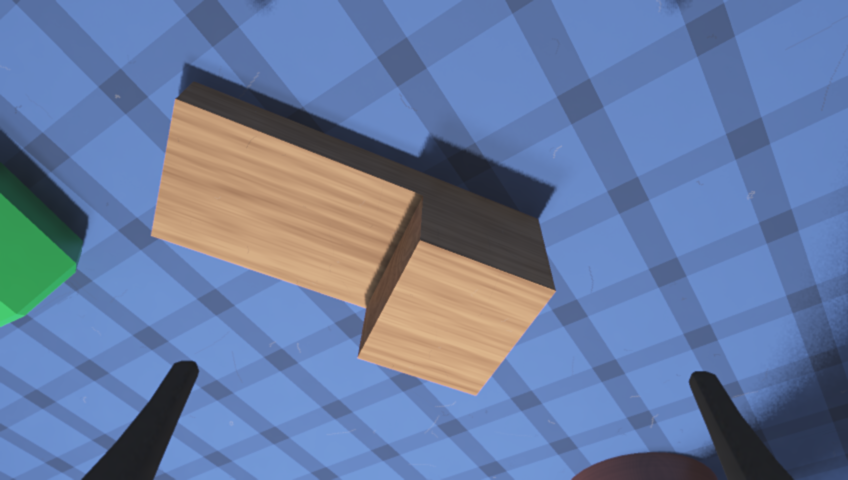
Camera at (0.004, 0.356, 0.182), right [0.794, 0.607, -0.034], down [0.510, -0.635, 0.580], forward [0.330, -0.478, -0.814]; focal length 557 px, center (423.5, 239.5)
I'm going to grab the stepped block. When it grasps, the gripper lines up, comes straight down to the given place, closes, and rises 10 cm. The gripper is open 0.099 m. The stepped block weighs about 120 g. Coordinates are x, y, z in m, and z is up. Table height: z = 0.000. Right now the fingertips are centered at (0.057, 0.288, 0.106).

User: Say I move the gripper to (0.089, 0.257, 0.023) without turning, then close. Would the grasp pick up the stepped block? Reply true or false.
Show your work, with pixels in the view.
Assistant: Open fingertips: (325, 274) and (594, 279)
Their height above the table: 0.023 m
Way in: clear.
The fingers overlap it by 0.020 m from their tips.
Width at the pads: 0.054 m
Once gripped, the pads press on it about 25° from head-on.
Weight: about 120 g
Center of mass: (386, 254), 0.029 m horizontally from the middle of where it's gripped
The pads can hold that.
Answer: true

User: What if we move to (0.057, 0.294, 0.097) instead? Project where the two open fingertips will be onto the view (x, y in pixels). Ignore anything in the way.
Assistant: (225, 317) and (696, 326)

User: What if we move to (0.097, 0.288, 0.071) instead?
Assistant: (374, 331) and (735, 338)

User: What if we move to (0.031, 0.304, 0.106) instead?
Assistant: (96, 254) and (669, 263)
